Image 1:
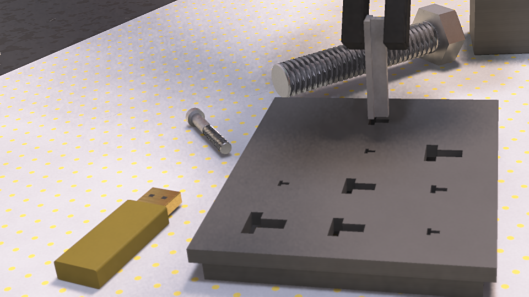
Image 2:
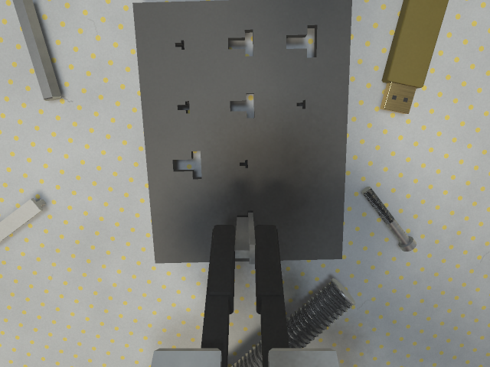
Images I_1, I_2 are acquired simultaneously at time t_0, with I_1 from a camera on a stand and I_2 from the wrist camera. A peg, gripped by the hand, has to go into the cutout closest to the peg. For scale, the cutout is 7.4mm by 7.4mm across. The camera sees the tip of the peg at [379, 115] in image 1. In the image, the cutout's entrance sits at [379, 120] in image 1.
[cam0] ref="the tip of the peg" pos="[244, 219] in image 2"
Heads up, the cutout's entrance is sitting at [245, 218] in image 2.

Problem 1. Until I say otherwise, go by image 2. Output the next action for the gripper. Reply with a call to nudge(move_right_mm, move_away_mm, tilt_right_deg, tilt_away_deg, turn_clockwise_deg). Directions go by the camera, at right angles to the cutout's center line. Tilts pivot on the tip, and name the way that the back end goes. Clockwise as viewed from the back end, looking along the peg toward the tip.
nudge(0.1, 0.0, 0, 0, -1)
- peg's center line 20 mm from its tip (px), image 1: [377, 66]
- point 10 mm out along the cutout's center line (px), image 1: [378, 96]
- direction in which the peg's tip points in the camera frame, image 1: [0.09, 0.89, 0.44]
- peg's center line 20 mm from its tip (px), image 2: [244, 235]
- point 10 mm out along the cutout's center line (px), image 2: [245, 225]
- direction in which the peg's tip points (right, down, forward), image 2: [0.00, -0.20, 0.98]
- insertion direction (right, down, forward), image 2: [0.00, -0.20, 0.98]
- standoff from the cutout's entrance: 2.2 mm
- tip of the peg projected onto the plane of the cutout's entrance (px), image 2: [244, 218]
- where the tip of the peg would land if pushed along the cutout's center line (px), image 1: [379, 120]
